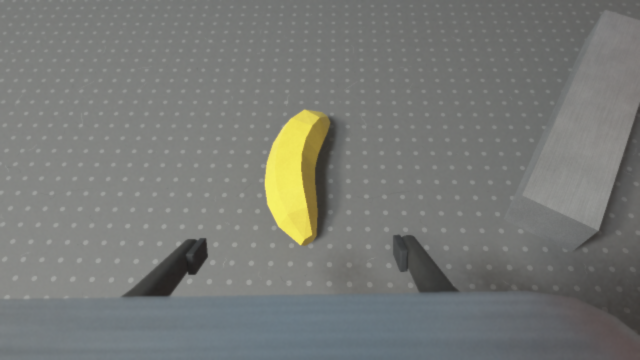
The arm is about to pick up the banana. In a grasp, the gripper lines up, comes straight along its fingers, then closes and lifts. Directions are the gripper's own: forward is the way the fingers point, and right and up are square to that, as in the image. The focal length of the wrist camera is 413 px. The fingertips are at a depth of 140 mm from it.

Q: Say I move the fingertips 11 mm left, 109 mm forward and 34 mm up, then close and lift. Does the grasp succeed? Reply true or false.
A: false
